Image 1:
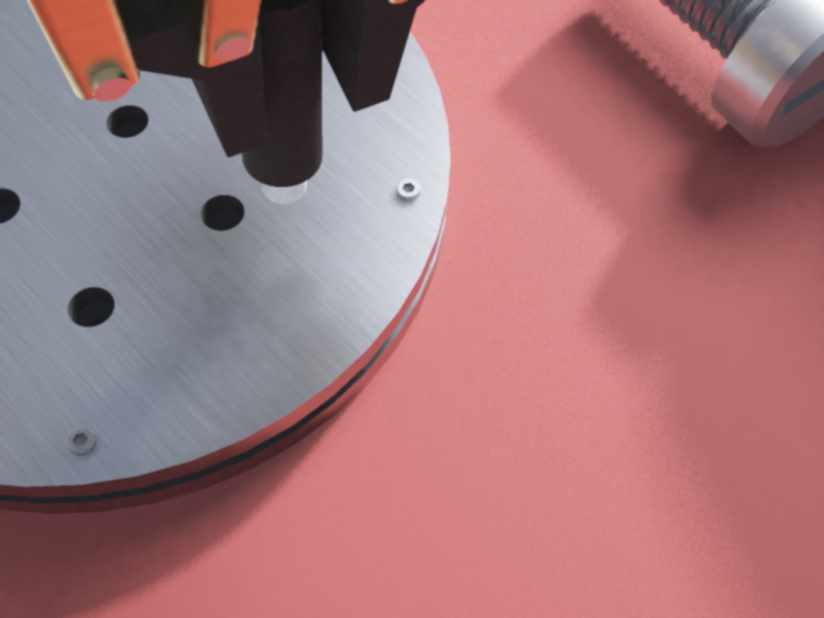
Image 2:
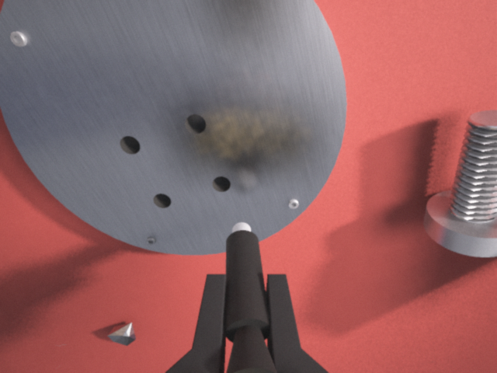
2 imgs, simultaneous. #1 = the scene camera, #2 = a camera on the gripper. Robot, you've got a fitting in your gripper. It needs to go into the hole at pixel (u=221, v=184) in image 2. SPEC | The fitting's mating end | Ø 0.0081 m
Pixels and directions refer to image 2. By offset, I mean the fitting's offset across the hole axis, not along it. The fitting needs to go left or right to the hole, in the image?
Left
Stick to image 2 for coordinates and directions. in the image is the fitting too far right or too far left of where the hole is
too far right
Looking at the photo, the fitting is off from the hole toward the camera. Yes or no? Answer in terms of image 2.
No
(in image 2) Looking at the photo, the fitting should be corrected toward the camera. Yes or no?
Yes
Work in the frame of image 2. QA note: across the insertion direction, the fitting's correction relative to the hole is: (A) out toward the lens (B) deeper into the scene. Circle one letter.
A
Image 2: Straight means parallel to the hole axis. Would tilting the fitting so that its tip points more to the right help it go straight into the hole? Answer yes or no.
yes
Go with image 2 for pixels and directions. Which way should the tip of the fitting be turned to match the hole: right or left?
Right
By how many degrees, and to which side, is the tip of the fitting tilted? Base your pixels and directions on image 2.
3° to the left
